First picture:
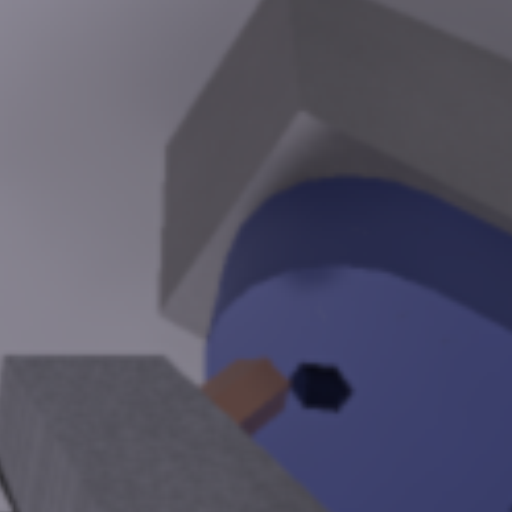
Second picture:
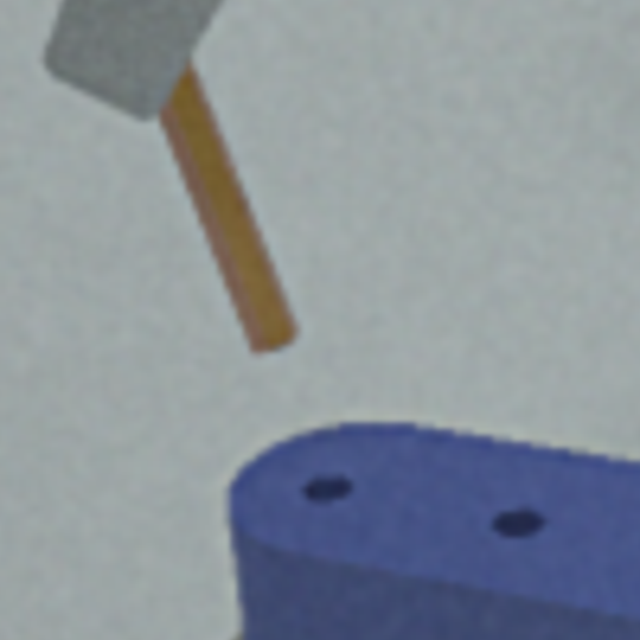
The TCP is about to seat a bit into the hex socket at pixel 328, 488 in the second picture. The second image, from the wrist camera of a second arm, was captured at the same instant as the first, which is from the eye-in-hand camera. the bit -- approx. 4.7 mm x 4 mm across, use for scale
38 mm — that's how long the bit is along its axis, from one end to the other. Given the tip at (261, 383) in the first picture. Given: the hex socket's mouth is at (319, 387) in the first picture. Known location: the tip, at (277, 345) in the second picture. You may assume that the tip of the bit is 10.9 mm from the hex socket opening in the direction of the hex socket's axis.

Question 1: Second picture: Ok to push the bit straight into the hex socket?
No. Tilt the bit's tail end 15° right and 12° toward the camera, pivoting on its tip. Roll it 18° clockwise, as seen from its tail end. Move the bit 3.0 mm right and 6.6 mm toward the camera. Then push it straight in.
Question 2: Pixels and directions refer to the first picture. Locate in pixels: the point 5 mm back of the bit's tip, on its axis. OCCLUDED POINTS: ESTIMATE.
(235, 403)
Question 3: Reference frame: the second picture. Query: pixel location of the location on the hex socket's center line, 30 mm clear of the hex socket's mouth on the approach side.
(294, 168)
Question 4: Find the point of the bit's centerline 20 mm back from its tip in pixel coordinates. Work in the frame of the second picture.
(191, 130)
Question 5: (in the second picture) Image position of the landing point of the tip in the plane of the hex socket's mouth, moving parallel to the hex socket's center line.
(289, 455)
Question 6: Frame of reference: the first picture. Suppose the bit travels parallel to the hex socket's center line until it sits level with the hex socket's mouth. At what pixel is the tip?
(273, 311)
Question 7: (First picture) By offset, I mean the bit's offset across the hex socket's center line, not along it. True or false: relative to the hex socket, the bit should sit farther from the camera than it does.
True
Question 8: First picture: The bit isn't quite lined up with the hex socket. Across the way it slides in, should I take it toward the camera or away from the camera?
away
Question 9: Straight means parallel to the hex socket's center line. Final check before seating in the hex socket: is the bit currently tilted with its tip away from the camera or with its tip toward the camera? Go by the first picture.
It is tilted with its tip 10° away from the camera.
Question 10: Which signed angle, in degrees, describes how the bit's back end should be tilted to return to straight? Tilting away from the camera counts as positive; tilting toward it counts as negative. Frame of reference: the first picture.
+10°
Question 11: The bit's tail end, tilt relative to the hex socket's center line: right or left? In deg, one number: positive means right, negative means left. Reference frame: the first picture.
-17
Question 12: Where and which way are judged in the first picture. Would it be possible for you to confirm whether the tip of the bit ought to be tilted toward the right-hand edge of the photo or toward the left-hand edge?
It ought to be tilted toward the left-hand edge.
